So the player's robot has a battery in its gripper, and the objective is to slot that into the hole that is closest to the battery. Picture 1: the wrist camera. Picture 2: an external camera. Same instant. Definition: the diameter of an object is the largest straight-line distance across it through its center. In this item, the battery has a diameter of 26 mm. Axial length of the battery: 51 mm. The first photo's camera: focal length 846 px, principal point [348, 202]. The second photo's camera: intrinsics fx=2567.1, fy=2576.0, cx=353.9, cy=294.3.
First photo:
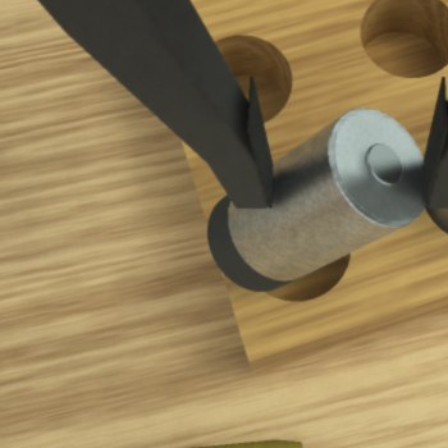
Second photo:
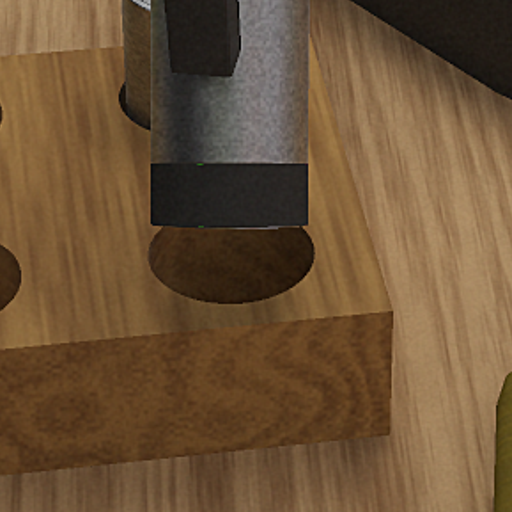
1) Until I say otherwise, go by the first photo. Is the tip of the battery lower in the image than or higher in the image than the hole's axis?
Lower

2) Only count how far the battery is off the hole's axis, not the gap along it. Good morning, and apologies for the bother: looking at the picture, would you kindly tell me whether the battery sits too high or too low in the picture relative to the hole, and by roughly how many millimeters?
Too low, by 2.0 mm

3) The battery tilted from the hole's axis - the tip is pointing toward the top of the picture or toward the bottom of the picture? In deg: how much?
Down, 5°

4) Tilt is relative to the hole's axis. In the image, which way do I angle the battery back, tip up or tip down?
Tip up
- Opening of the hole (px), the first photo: [296, 247]
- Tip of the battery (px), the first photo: [253, 240]
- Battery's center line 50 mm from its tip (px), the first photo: [381, 165]
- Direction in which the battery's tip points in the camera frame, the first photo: [-0.60, 0.34, 0.73]
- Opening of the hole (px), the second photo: [231, 253]
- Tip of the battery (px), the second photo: [229, 226]
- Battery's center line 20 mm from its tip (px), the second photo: [229, 104]
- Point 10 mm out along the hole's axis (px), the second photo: [230, 205]
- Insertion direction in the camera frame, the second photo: [-0.01, 0.80, 0.61]
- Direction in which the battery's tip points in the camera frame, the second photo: [0.00, 1.00, 0.05]
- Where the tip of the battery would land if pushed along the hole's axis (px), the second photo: [230, 290]
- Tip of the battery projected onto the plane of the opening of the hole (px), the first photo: [256, 254]
